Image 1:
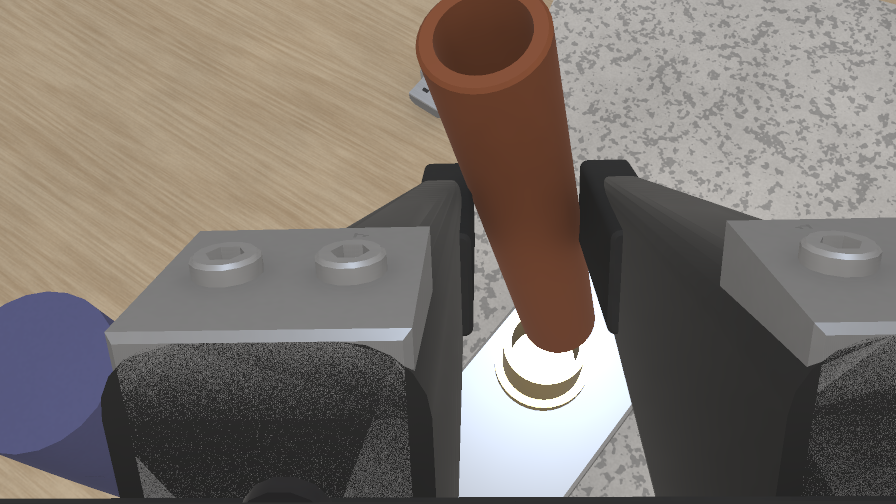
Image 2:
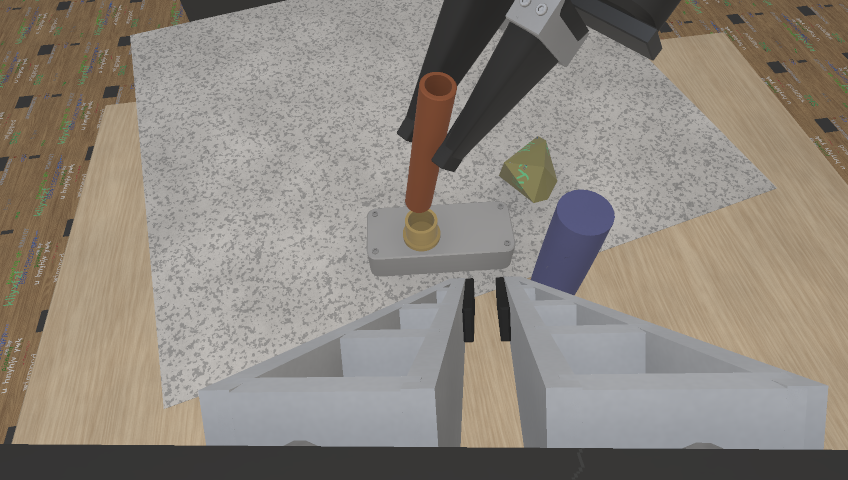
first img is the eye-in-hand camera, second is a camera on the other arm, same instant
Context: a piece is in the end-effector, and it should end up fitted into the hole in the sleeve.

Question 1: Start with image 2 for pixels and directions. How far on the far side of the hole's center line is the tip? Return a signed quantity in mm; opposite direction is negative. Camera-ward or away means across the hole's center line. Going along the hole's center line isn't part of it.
+1.3

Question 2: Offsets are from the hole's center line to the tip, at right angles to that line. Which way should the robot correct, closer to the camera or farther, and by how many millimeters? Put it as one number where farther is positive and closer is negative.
-1.3 mm

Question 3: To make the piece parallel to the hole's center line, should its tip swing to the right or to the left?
right

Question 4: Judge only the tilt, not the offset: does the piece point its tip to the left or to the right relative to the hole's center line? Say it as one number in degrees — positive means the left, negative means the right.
+6

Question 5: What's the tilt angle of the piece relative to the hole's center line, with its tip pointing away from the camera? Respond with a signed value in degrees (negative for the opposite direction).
+7

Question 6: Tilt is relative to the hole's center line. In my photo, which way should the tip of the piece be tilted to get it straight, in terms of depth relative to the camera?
Toward the camera
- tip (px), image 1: (558, 318)
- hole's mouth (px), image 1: (545, 343)
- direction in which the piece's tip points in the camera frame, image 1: [0.21, 0.41, 0.89]
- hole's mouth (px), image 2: (421, 220)
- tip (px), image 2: (418, 201)
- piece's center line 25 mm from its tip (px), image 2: (422, 177)
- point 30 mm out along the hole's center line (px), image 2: (420, 188)
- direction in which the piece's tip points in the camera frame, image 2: [-0.10, 0.44, 0.89]
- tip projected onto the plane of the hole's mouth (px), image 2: (419, 218)
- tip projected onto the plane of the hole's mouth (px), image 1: (552, 343)
